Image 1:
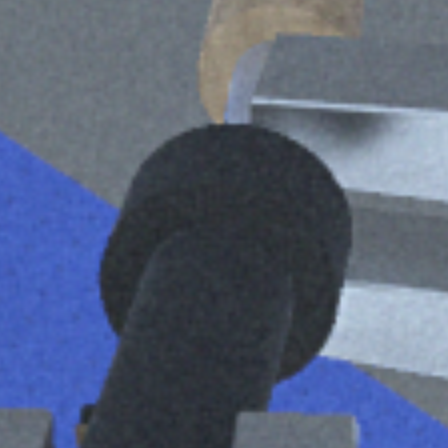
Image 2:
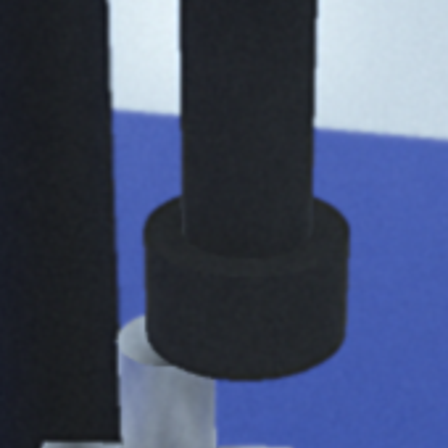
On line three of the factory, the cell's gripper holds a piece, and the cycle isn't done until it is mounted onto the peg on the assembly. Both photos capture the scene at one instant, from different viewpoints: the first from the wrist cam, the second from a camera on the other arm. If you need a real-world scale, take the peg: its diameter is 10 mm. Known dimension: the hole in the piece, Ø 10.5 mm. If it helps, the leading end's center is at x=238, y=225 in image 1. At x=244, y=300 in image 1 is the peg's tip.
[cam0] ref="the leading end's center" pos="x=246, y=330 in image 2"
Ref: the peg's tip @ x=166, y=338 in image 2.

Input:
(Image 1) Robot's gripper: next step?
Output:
Swing the piece's rear end 4° right, pivoting on its leading end. Shift the piece 1.6 mm right and 8.1 mm away from the camera. Then guide it straight on.
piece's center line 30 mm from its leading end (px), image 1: x=183, y=405
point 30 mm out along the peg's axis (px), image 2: x=160, y=72
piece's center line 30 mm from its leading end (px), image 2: x=248, y=56
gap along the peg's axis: 0.8 mm
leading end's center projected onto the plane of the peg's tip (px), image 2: x=246, y=337
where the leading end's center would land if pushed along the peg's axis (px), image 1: x=239, y=221
